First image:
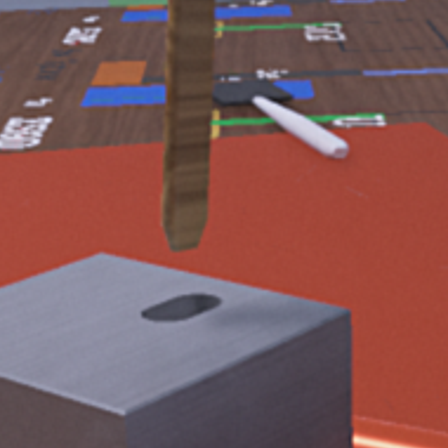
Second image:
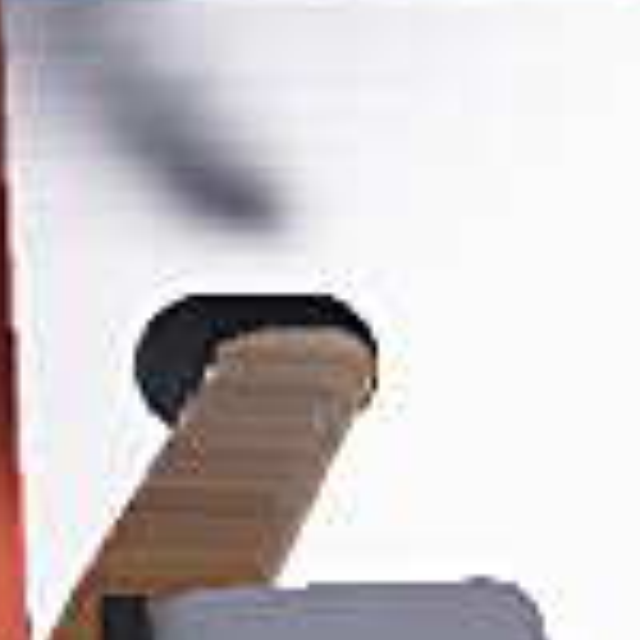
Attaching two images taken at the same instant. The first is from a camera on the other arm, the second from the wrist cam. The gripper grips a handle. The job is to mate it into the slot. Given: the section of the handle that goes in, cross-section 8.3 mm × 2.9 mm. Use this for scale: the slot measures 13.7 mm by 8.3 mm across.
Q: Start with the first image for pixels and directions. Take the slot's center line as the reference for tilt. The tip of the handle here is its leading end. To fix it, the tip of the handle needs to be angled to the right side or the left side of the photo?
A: It needs to be angled to the right side.
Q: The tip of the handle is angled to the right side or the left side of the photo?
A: It is angled to the left side.
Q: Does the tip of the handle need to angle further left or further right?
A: Further right
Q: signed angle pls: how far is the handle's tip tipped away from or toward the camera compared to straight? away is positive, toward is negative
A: -4.3°
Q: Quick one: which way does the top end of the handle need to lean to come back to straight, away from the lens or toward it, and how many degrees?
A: Toward the lens, 4.3°
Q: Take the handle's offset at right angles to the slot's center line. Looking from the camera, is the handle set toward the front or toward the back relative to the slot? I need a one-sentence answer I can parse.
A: It is set toward the front.
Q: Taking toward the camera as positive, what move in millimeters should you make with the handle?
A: -4.9 mm
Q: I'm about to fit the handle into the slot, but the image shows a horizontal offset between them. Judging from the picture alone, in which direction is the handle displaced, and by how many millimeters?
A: Right, 0.7 mm.
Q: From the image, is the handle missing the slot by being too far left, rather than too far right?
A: No
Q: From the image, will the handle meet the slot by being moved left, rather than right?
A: Yes
